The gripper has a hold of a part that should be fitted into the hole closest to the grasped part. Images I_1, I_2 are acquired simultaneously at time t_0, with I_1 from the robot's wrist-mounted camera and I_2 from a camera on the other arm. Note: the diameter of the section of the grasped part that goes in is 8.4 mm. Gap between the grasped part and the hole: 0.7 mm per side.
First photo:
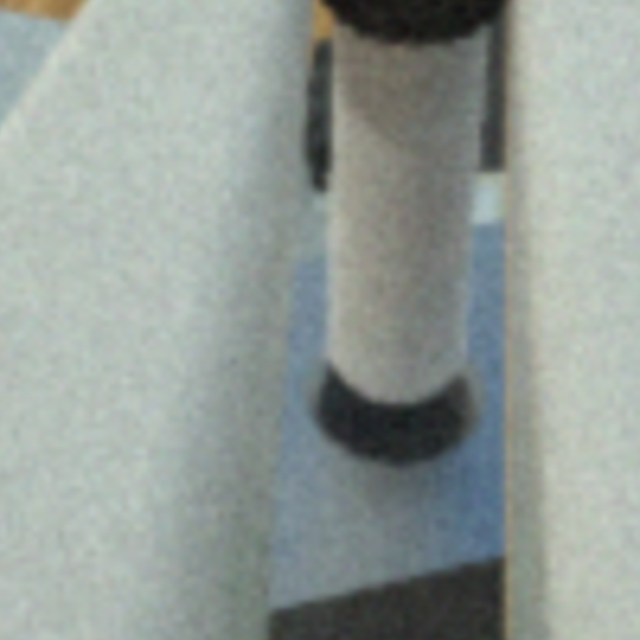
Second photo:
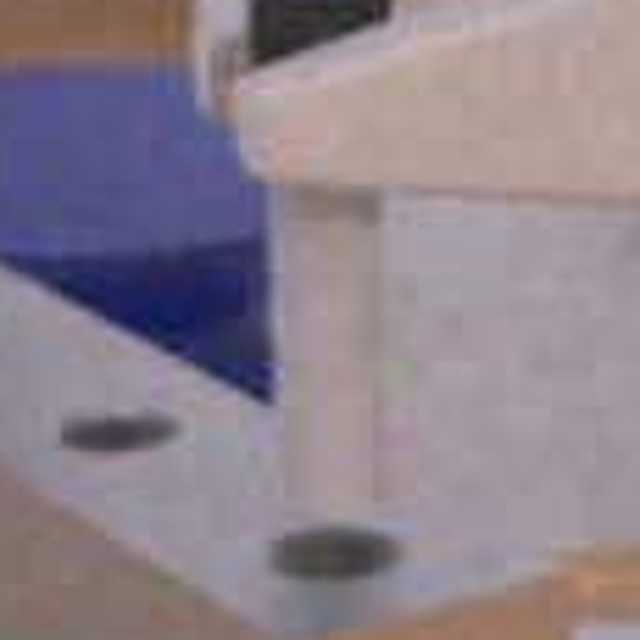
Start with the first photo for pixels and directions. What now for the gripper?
It's lined up and straight, so slide it straight in.
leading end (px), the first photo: [396, 354]
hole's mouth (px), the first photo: [395, 392]
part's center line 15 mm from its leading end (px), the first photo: [403, 181]
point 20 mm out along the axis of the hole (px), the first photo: [402, 163]
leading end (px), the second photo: [334, 508]
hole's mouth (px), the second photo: [332, 554]
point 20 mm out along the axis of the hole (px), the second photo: [325, 309]
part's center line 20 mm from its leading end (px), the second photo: [327, 260]
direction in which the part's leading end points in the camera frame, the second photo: [0.02, 0.92, 0.39]
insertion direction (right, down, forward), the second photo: [0.02, 0.92, 0.40]
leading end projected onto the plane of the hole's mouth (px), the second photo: [335, 553]
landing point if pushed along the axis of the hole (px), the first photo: [395, 395]
